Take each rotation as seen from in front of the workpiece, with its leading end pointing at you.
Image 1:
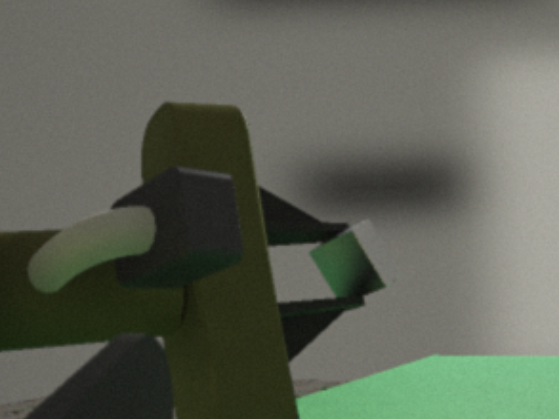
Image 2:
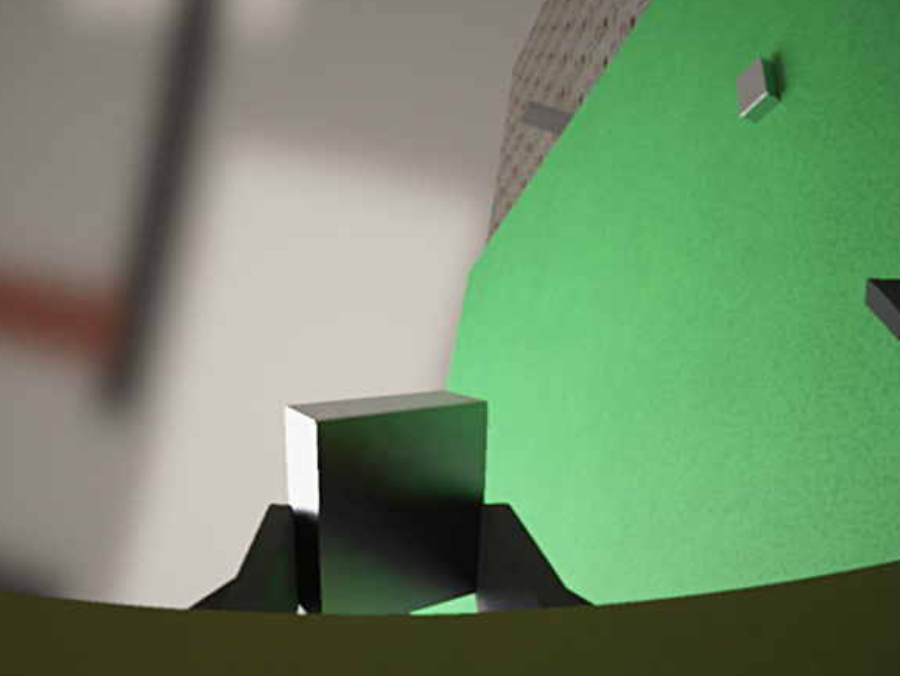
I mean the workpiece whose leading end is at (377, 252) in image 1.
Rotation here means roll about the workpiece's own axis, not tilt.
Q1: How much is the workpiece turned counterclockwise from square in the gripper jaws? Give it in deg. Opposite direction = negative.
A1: 26
